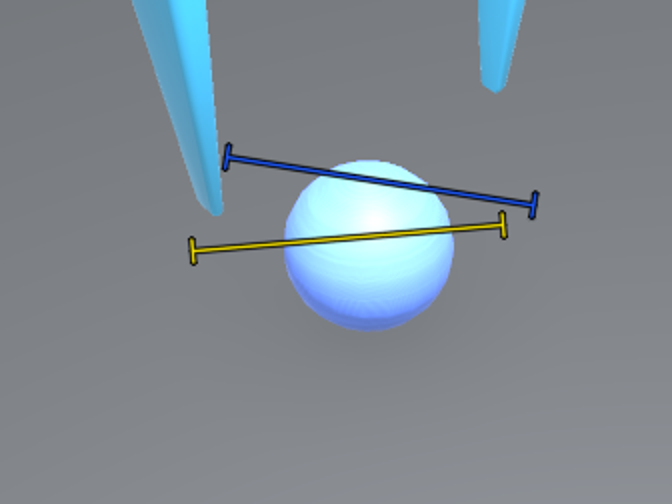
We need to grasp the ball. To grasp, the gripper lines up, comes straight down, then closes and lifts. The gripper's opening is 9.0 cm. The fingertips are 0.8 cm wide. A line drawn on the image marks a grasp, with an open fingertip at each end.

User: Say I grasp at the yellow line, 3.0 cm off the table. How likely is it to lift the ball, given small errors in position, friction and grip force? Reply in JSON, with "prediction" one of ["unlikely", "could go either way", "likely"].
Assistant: {"prediction": "likely"}
